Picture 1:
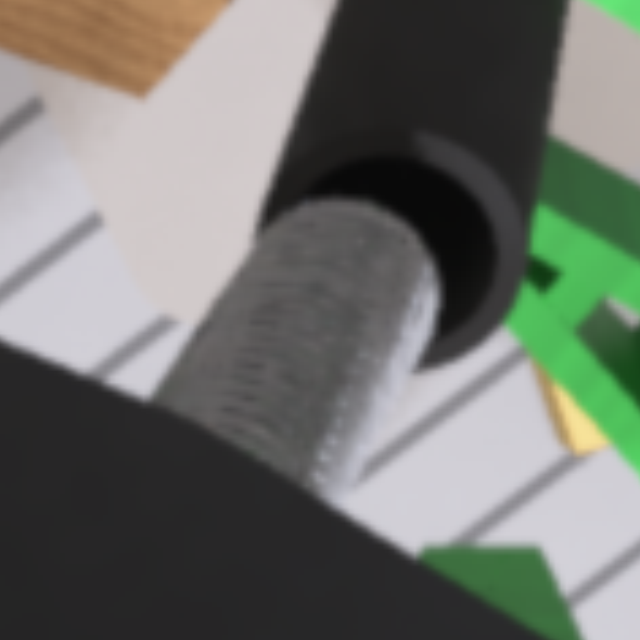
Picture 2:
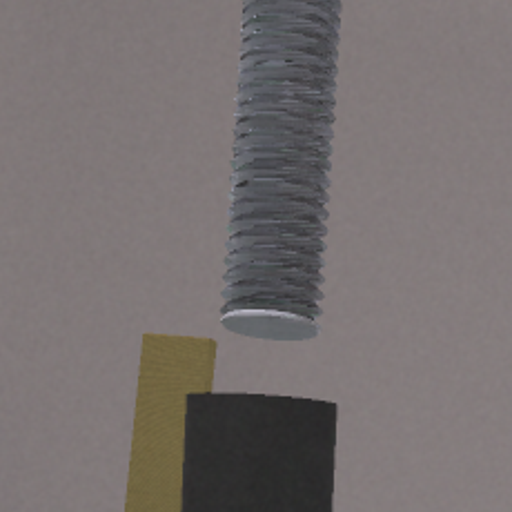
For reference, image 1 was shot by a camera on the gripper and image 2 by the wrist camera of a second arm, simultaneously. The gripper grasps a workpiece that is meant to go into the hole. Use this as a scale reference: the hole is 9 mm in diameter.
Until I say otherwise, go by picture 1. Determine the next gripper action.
Swing the workpiece's back end 6° to the right, pivoting on its tip. Shift the workpiece 1.5 mm to the right and 0.6 mm away from the viewer. Then guide it straight in.
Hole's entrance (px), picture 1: x=390, y=253
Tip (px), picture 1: x=343, y=287
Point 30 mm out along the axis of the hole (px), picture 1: x=299, y=603
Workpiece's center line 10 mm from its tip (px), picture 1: x=288, y=380
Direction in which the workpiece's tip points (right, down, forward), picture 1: [-0.03, -0.28, 0.96]
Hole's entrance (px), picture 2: x=262, y=400
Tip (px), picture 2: x=270, y=329
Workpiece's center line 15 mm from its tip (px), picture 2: x=283, y=146
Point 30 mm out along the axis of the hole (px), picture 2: x=280, y=14
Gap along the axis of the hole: 5.7 mm
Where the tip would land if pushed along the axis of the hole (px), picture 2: x=267, y=401
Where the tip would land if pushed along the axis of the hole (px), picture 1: x=359, y=232

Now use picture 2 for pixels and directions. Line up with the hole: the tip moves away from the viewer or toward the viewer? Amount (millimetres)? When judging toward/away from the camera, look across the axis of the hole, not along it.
Toward, 1.5 mm

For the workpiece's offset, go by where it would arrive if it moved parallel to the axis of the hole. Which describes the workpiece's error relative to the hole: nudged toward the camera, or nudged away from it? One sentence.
It's nudged away from the camera.
